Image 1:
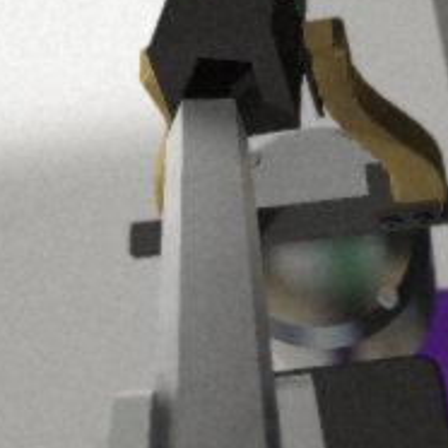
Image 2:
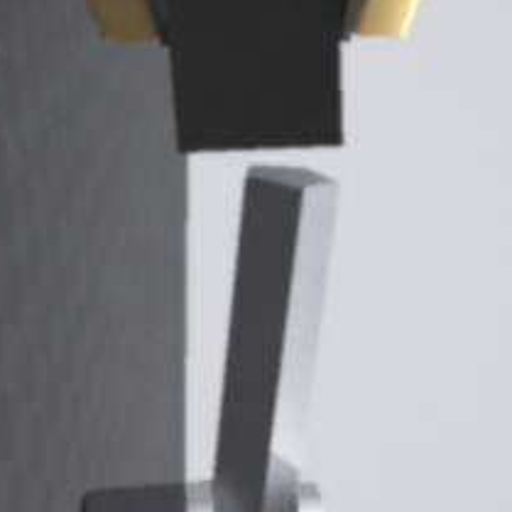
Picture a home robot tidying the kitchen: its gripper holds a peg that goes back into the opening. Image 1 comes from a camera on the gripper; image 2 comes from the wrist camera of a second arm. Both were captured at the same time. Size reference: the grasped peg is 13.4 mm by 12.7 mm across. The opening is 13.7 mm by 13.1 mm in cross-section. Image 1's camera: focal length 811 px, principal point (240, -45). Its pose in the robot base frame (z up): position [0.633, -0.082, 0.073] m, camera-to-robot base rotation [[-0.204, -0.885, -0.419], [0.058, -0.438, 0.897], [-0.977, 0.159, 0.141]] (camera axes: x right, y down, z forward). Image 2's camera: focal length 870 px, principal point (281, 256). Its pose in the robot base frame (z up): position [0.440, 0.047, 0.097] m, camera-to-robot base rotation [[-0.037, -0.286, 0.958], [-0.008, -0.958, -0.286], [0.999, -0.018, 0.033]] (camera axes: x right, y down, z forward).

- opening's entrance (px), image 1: (224, 90)
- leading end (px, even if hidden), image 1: (207, 127)
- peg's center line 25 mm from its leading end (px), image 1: (211, 236)
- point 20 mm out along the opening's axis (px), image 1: (207, 173)
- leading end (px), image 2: (288, 174)
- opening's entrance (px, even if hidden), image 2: (264, 137)
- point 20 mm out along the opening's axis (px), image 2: (272, 276)
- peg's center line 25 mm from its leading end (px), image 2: (268, 344)
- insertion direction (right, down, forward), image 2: [-0.05, -0.96, -0.29]
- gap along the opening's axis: 4.7 mm
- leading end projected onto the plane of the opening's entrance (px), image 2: (287, 140)
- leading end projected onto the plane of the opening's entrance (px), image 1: (211, 110)

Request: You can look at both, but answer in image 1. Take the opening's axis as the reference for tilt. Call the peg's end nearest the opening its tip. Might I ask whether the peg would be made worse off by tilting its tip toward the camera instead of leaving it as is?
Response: No

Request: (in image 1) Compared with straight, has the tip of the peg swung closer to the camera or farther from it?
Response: farther

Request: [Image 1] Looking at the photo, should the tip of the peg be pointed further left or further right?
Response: It should be pointed further right.

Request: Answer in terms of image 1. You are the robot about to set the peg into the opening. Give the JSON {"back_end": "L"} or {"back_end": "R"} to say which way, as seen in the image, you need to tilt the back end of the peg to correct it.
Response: {"back_end": "L"}

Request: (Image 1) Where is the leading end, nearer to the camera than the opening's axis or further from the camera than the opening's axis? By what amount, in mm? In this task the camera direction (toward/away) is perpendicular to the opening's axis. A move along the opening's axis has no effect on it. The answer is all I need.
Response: 4.4 mm further

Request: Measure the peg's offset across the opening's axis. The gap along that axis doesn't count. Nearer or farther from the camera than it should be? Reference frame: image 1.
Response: farther

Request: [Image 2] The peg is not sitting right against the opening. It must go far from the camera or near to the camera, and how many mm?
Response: Far from the camera, by 3.5 mm.

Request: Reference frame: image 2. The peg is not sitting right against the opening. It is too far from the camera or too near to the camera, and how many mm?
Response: Too near to the camera, by 3.5 mm.
